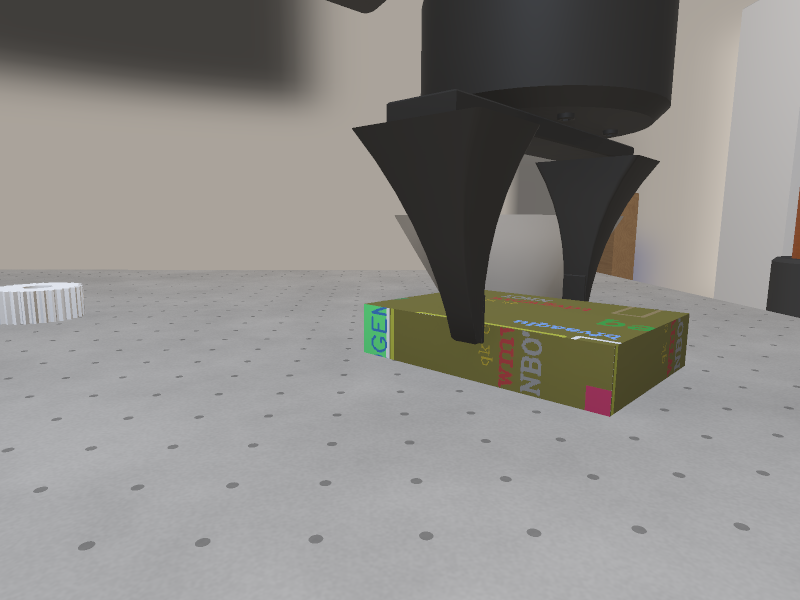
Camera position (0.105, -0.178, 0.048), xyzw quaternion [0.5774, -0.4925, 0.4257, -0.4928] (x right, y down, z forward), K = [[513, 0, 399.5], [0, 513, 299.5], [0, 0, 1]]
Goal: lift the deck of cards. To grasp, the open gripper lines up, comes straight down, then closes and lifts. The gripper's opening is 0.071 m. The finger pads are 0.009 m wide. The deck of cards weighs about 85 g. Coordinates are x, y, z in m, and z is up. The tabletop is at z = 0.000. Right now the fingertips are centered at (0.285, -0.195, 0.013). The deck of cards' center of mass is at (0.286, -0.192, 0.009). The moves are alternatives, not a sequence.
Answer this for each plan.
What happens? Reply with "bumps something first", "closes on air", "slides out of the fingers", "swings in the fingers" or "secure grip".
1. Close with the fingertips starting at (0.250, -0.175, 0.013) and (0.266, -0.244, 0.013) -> slides out of the fingers
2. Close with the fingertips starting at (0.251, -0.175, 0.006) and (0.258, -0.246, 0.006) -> slides out of the fingers
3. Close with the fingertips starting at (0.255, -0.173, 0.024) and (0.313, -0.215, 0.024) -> closes on air
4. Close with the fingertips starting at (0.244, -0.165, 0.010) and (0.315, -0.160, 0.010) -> bumps something first
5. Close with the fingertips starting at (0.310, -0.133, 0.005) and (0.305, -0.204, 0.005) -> bumps something first
